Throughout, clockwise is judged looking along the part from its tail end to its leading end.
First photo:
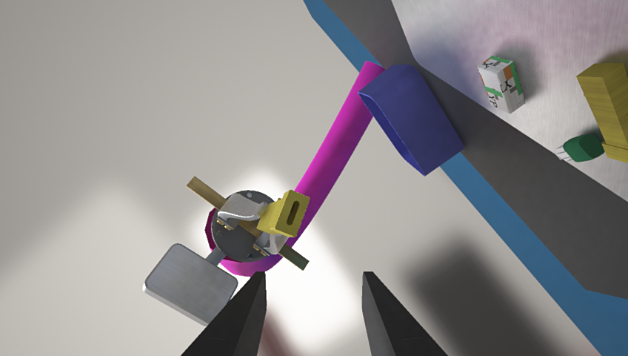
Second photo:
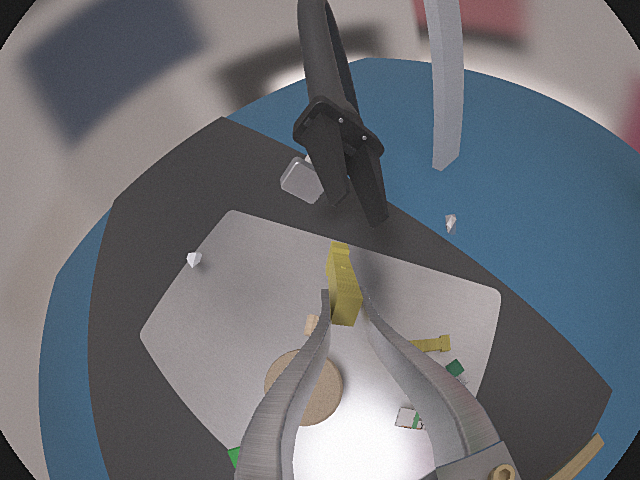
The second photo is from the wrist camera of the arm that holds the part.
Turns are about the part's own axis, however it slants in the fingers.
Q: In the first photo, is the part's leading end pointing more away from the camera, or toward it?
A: toward

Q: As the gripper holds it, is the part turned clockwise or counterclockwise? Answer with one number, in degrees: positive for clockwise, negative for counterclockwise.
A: 14

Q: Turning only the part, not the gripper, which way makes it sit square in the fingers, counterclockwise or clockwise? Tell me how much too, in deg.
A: counterclockwise, 14°
